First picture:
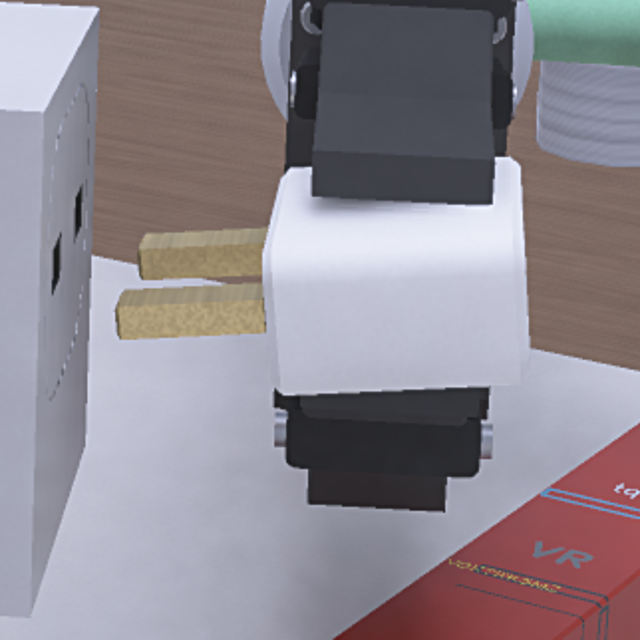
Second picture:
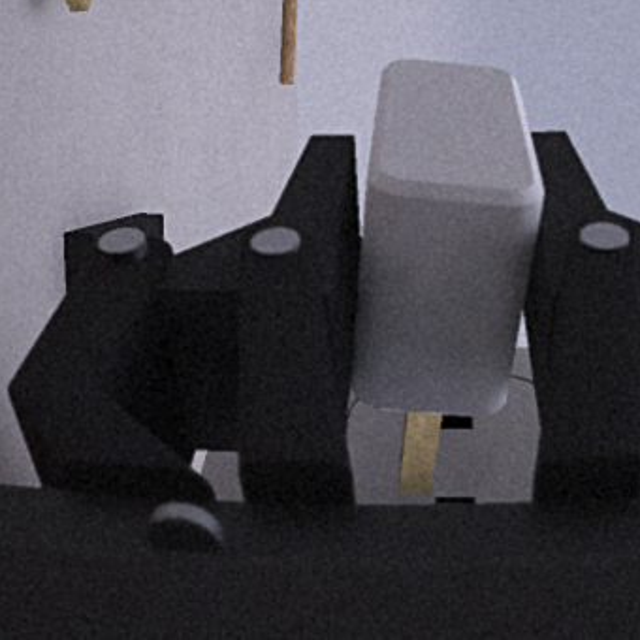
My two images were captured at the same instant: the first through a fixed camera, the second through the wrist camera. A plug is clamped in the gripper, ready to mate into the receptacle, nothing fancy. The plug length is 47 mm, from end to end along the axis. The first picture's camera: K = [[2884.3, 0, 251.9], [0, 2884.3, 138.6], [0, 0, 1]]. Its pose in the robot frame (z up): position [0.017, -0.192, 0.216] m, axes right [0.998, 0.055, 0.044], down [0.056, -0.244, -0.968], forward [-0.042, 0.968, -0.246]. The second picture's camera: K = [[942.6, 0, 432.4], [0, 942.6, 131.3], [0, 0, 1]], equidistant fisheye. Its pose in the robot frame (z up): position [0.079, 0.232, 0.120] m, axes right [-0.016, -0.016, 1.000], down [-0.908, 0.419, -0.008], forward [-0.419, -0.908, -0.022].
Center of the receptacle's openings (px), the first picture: (67, 237)
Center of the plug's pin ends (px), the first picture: (129, 285)
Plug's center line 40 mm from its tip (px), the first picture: (467, 268)
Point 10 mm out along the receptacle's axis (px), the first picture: (152, 242)
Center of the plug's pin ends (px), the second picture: (415, 424)
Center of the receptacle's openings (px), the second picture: (455, 461)
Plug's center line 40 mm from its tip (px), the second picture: (447, 167)
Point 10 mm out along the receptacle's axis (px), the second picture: (455, 410)
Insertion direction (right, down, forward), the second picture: [0.02, 0.91, 0.42]
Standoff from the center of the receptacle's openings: 8 mm
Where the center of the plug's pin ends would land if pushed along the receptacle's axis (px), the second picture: (416, 462)
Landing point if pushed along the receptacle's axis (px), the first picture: (66, 281)

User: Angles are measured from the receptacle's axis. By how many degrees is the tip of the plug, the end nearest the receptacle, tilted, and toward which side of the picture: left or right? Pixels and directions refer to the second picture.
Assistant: 7° to the left

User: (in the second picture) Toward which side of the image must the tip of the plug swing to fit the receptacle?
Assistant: Right

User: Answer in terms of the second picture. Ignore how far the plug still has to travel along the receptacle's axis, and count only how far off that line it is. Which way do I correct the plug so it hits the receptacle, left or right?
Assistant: right

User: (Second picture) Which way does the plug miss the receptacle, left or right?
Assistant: left

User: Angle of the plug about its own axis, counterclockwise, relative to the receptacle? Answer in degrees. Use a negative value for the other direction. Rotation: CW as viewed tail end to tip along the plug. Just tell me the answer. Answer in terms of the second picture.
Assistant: 1

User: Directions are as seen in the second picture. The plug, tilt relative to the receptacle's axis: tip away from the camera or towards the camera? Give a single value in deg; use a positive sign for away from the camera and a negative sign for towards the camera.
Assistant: -1

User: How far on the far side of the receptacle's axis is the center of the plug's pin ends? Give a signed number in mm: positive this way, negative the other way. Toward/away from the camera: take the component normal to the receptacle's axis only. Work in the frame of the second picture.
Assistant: 0
